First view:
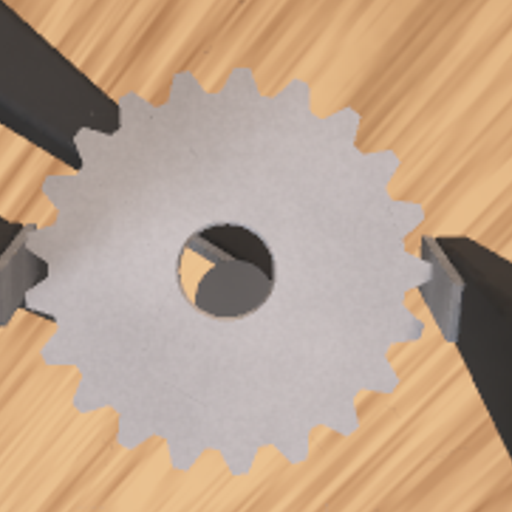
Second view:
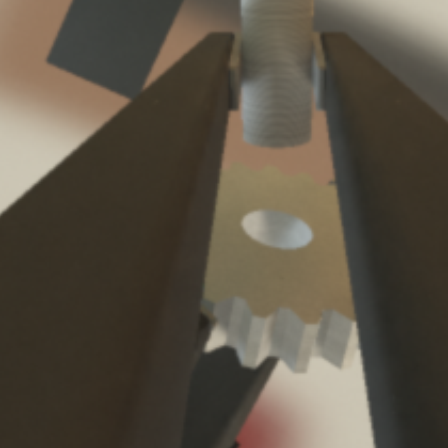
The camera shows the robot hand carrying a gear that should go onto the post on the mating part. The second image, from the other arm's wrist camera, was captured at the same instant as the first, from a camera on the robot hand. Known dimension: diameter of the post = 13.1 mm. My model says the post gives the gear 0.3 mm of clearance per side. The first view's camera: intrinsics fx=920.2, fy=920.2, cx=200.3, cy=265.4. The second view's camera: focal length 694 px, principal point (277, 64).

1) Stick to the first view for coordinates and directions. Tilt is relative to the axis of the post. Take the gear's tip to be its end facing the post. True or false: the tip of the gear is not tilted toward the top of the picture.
False
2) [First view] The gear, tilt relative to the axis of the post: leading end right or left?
Right
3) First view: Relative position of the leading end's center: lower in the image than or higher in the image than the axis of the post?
Higher
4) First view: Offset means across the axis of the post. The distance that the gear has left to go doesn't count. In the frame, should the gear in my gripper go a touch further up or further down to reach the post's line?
down
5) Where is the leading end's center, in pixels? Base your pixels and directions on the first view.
(226, 270)
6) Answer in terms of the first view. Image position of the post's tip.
(234, 298)
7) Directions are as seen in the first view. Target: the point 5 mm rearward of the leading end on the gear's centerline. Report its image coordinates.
(226, 270)
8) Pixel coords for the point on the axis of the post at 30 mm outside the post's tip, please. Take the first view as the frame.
(240, 259)
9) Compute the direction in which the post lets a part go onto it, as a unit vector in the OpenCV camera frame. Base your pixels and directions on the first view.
[0.01, 0.21, 0.98]
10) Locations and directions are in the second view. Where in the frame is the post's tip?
(277, 137)
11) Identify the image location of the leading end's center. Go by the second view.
(277, 228)
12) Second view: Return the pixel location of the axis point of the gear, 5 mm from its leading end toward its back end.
(272, 250)
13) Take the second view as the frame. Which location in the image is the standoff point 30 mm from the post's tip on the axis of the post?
(277, 282)
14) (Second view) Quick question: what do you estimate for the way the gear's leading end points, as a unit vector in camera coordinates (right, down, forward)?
[0.19, -0.94, -0.28]
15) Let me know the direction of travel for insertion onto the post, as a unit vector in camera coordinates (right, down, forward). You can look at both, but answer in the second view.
[0.00, -0.98, -0.20]
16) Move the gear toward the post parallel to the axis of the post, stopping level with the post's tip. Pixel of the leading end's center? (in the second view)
(277, 140)
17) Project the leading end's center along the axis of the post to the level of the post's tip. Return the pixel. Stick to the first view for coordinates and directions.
(224, 292)
